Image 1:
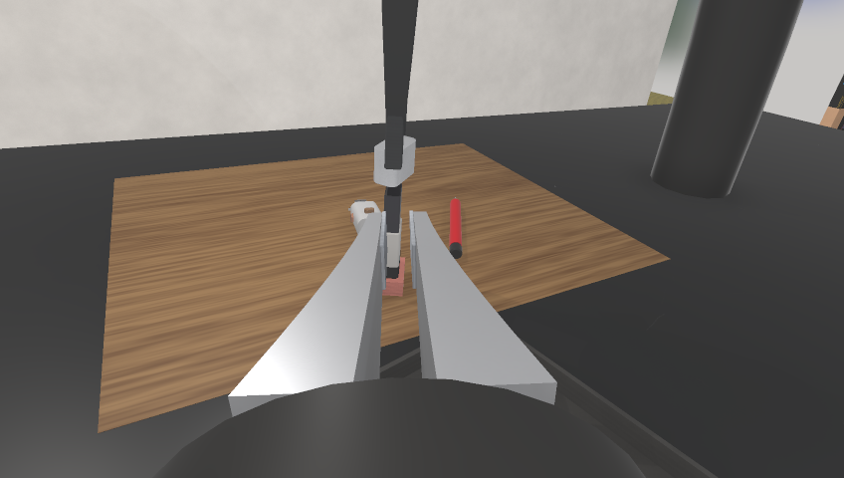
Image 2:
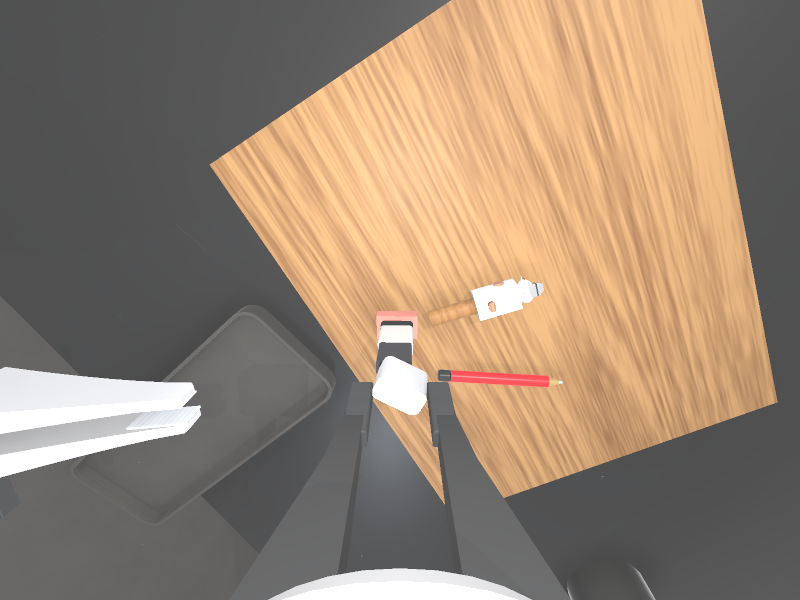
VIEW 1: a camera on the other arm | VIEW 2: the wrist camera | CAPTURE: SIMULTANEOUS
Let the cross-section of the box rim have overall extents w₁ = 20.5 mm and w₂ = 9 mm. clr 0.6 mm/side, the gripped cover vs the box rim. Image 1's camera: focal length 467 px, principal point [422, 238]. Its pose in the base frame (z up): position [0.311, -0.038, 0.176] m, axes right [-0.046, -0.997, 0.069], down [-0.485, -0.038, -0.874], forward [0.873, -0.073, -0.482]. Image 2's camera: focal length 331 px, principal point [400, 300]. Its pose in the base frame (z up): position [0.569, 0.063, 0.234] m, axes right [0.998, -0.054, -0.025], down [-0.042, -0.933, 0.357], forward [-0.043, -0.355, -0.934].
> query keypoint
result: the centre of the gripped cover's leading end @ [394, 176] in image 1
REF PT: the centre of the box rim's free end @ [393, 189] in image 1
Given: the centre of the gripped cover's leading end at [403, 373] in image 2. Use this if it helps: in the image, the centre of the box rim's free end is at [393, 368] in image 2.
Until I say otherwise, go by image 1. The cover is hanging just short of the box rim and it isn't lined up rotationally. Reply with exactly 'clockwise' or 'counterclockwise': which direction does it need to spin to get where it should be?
counterclockwise
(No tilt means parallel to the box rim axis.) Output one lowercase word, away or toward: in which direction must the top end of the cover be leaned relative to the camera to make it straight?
away
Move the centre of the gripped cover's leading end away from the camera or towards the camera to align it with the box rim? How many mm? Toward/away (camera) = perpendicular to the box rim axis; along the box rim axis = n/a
Towards, 5.3 mm
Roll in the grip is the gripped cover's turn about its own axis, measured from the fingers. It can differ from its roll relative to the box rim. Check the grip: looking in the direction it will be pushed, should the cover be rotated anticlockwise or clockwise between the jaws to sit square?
It should be rotated anticlockwise between the jaws.
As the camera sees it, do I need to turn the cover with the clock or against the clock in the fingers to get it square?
against
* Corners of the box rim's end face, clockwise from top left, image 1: [386, 182], [402, 183], [400, 197], [384, 196]
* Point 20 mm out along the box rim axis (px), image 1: [395, 155]
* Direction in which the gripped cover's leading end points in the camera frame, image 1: [-0.06, 0.83, 0.56]
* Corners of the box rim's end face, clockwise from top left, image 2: [375, 360], [412, 361], [411, 375], [376, 374]
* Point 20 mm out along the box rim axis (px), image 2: [392, 389]
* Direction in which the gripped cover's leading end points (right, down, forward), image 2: [0.11, -0.35, 0.93]
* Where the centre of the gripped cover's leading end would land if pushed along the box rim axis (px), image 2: [403, 368]
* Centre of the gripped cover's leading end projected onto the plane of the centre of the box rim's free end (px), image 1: [393, 185]
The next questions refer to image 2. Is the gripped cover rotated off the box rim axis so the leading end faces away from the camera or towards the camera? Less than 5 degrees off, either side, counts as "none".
none
